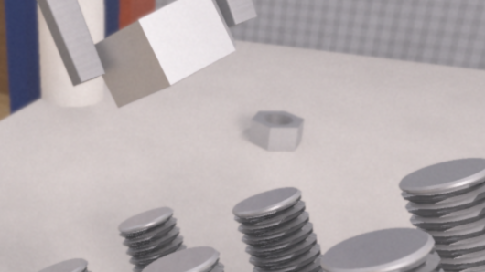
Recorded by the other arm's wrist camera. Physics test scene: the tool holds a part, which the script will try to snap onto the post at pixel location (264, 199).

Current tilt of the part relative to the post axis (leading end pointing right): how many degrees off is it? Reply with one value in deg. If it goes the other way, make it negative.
6
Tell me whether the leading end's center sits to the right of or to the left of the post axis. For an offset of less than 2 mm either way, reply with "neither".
Left
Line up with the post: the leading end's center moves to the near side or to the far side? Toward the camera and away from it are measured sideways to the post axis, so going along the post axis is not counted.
Far side
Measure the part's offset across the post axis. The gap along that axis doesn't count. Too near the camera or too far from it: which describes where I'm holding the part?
Too near the camera.
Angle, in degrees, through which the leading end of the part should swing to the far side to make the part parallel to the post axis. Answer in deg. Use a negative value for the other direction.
-4
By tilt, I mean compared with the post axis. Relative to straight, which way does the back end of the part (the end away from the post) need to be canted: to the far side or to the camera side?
Far side
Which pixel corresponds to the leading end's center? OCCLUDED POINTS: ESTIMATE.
(178, 75)
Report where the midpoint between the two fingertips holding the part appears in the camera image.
(164, 51)
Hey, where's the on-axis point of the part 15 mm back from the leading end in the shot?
(157, 32)
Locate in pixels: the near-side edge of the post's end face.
(268, 206)
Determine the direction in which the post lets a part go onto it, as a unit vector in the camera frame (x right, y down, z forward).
[0.35, 0.94, 0.07]
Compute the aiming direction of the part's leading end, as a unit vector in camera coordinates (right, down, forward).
[0.46, 0.88, 0.11]
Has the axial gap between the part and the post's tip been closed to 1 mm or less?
No
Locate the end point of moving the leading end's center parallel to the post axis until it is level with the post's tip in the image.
(230, 219)
